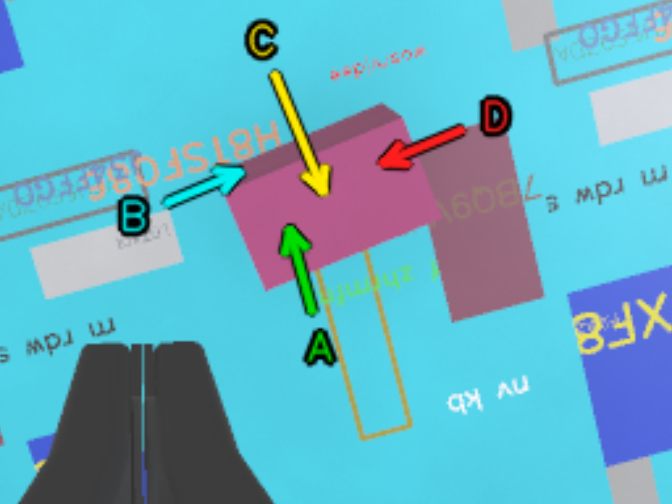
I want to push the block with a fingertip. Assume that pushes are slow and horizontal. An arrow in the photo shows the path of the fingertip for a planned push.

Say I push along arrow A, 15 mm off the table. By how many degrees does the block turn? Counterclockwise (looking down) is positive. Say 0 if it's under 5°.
-26
